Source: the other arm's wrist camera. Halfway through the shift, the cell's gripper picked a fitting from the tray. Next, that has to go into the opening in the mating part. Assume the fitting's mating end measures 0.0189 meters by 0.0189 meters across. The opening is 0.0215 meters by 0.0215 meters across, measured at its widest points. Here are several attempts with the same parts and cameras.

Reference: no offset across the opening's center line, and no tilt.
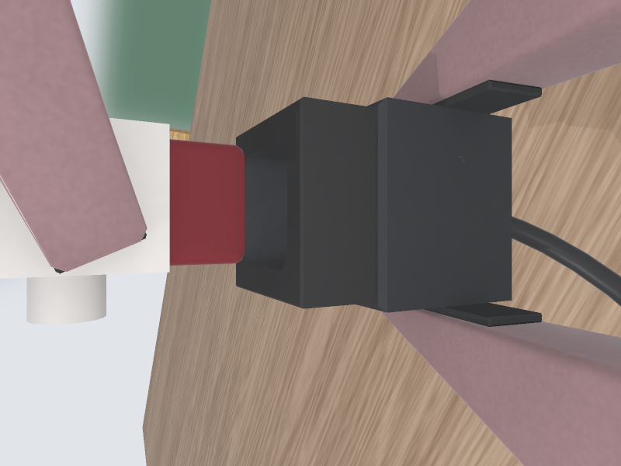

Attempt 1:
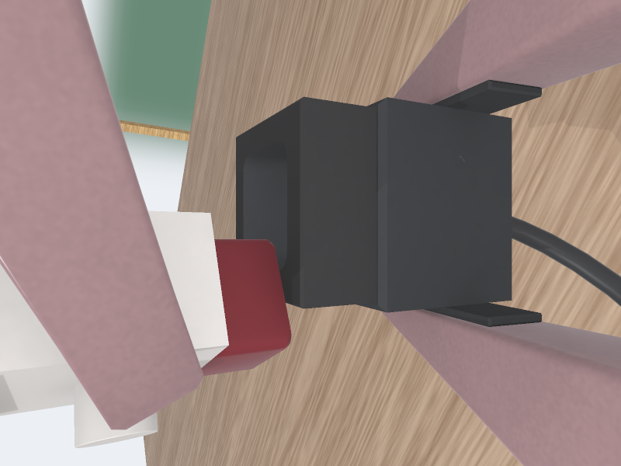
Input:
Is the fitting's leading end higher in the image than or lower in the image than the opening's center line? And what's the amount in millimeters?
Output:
Lower, 17.5 mm
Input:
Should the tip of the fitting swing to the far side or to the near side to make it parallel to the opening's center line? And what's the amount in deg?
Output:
Near side, 2°
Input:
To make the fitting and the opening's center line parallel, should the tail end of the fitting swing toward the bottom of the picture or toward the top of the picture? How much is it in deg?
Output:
0°
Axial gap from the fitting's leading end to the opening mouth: 0.5 mm

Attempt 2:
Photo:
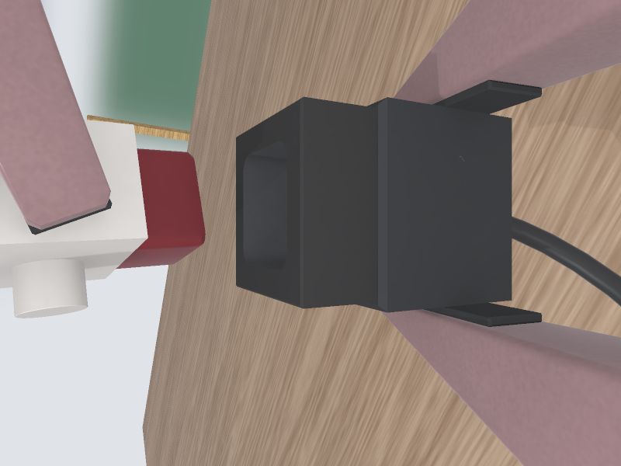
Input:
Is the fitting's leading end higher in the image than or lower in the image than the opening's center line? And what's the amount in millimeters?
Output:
Lower, 0.9 mm
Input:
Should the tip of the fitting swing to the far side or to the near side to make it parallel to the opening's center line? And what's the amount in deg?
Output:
Near side, 9°
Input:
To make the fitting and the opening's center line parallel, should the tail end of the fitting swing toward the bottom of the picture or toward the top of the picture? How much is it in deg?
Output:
Up, 2°
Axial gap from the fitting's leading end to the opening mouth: 10.6 mm

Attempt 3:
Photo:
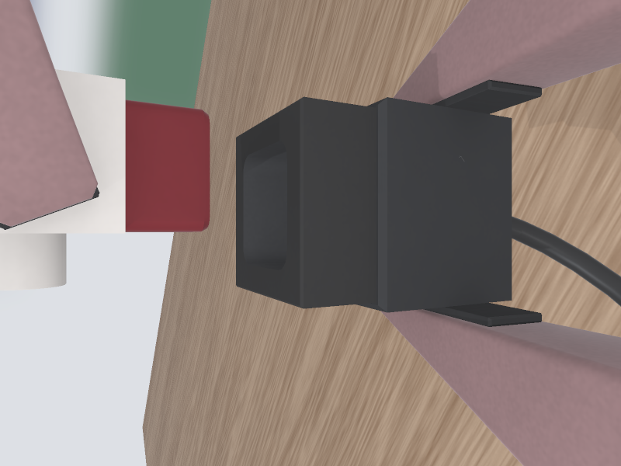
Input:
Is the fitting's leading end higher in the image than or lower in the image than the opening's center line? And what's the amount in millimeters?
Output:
Higher, 5.0 mm
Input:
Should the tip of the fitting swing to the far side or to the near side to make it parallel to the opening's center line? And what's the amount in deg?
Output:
Near side, 1°
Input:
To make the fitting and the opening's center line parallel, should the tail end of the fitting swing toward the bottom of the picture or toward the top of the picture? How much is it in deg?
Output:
0°
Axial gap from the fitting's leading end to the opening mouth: 12.0 mm
